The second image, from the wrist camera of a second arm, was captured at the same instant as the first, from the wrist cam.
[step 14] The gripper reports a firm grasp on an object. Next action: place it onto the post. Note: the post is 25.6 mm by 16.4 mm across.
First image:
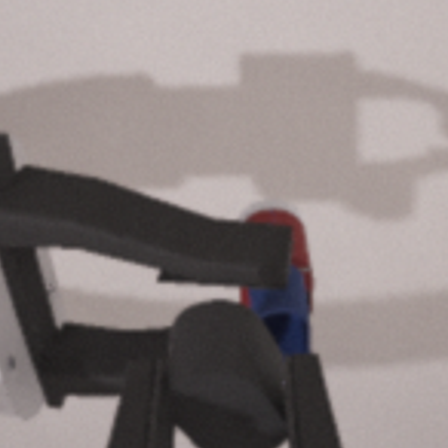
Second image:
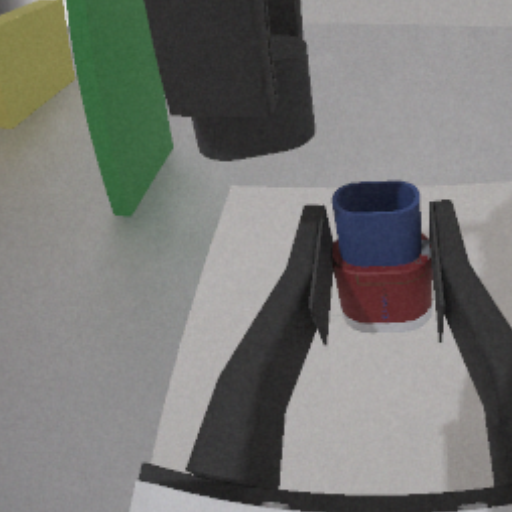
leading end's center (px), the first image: (227, 345)
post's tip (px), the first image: (281, 342)
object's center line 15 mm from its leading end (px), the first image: (227, 396)
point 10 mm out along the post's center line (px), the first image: (283, 367)
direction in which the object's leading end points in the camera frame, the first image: [-0.05, -0.46, 0.89]
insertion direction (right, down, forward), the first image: [-0.06, -0.44, 0.90]
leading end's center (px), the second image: (256, 136)
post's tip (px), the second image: (375, 196)
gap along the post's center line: 28 mm
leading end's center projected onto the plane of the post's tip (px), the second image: (276, 226)
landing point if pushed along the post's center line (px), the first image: (227, 270)
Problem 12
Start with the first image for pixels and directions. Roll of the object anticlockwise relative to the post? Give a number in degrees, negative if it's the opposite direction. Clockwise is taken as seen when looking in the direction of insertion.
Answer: 22
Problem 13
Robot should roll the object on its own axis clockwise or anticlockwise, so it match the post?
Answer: clockwise
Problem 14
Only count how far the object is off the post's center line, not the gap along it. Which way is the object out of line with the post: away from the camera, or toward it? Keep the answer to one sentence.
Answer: It is out of line toward the camera.
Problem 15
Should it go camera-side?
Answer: No.
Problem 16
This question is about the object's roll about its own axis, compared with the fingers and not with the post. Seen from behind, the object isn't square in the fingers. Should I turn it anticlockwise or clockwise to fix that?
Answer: clockwise
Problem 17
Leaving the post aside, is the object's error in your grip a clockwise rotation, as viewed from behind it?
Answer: No
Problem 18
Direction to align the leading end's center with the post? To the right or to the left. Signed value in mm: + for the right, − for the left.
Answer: 13
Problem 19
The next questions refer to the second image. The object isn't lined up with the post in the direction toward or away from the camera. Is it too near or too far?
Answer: Too near
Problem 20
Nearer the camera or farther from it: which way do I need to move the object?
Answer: Farther from it.
